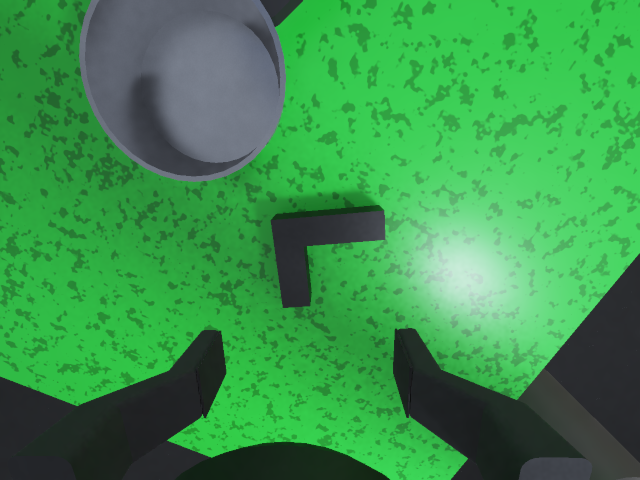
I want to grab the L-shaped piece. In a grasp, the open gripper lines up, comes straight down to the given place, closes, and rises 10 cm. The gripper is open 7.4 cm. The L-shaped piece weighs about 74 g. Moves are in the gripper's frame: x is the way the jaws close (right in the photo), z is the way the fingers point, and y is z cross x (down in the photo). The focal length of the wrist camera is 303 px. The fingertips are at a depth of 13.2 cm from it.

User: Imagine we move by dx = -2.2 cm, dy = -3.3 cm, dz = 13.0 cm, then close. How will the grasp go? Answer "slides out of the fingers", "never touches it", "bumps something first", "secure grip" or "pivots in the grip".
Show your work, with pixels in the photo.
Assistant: Open fingertips: (245, 219) and (335, 217)
Their height above the table: 0.8 cm
Way in: a finger hits the L-shaped piece at (336, 235).
Answer: bumps something first
